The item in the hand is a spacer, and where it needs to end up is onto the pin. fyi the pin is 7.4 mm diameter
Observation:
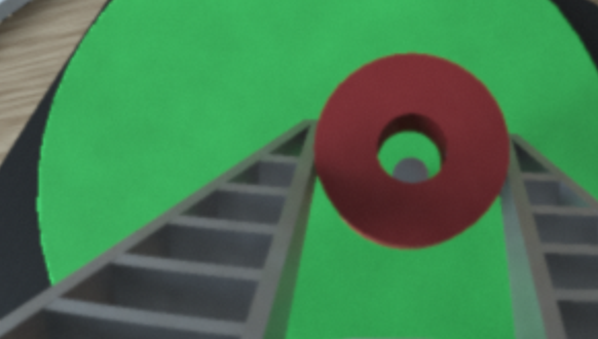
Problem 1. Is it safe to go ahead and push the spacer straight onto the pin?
Yes. It's lined up and straight, so guide it straight on.
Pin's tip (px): [410, 174]
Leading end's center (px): [408, 162]
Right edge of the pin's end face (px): [428, 174]
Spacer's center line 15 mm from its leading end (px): [411, 151]
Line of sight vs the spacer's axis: 8°
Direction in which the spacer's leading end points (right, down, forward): [-0.03, 0.29, 0.96]
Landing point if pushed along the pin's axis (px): [408, 166]
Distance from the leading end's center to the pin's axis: 2 mm
